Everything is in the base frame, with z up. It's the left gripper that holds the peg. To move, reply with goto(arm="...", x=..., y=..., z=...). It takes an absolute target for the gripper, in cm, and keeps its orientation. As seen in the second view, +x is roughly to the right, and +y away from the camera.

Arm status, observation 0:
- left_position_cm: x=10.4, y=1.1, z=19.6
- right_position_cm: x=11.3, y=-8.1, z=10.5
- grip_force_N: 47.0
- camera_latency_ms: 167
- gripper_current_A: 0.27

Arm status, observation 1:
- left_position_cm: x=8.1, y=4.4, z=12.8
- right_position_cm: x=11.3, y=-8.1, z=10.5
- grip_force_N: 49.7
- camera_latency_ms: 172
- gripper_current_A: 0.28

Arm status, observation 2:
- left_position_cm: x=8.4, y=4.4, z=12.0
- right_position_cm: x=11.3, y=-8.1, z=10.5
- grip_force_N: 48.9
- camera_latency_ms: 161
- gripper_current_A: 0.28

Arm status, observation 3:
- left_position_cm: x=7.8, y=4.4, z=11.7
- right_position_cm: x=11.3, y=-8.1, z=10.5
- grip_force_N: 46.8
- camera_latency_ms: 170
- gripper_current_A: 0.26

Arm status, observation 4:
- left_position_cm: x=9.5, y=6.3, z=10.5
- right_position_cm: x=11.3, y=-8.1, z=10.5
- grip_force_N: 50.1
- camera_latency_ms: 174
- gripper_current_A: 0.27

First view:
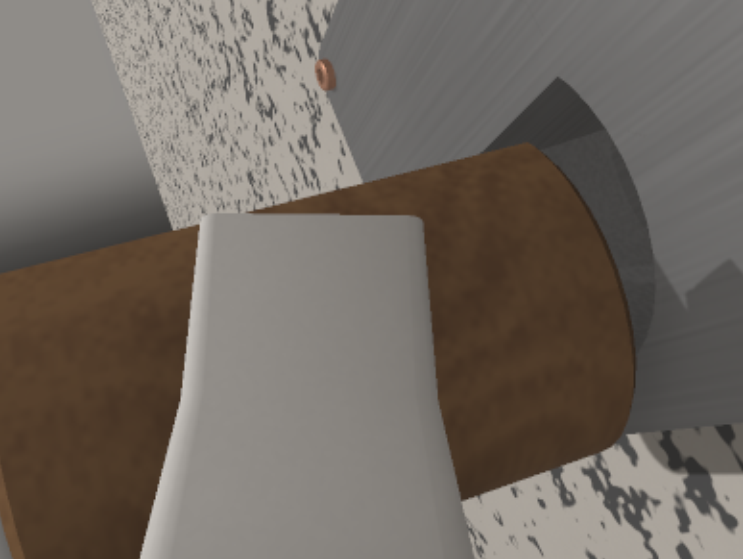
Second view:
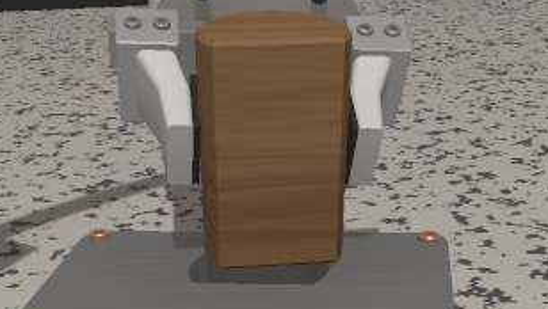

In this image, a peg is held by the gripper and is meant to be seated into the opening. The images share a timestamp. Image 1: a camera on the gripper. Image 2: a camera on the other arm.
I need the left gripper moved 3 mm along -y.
goto(arm="left", x=9.5, y=6.0, z=10.5)
